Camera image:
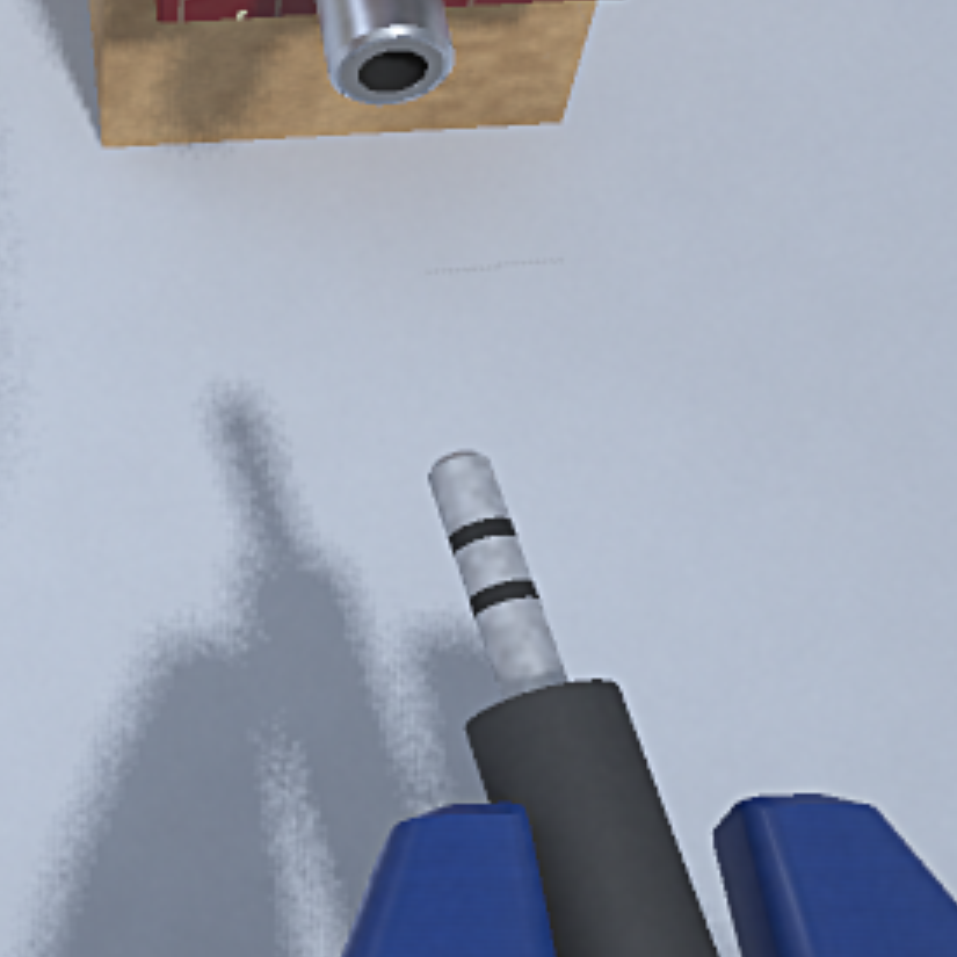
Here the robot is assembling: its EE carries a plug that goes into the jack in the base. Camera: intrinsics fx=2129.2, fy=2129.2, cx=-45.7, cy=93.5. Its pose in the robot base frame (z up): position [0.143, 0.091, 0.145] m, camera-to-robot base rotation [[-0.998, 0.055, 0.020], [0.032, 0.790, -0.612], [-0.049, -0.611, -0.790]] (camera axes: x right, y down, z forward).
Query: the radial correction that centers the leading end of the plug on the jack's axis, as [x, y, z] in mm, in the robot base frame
[0.0, 0.0, 3.6]
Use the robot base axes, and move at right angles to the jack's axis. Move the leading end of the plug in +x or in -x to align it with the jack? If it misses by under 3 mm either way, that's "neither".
neither
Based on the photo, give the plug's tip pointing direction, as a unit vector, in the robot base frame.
[0.15, -0.98, 0.08]
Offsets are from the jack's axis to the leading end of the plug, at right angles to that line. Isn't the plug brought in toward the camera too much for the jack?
No
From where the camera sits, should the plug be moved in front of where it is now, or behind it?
in front
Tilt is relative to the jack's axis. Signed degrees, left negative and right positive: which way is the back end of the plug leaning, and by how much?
+8°
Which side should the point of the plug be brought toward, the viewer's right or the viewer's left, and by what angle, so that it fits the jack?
The viewer's right, 8°
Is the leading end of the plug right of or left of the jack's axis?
Left
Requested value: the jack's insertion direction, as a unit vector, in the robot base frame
[0.00, -1.00, 0.00]
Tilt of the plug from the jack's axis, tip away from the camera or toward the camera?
Toward
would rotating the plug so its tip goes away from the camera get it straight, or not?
yes
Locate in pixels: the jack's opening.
(392, 71)
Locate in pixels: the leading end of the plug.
(455, 460)
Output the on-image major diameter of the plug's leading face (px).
45 px
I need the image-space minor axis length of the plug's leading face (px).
15 px
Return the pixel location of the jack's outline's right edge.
(427, 64)
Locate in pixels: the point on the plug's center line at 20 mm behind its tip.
(582, 826)
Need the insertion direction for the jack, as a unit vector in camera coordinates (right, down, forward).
[-0.03, -0.79, 0.61]
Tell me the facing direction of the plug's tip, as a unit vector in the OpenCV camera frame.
[-0.19, -0.82, 0.54]
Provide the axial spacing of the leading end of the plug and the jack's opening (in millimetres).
24.5 mm
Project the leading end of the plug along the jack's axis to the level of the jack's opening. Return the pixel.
(386, 107)
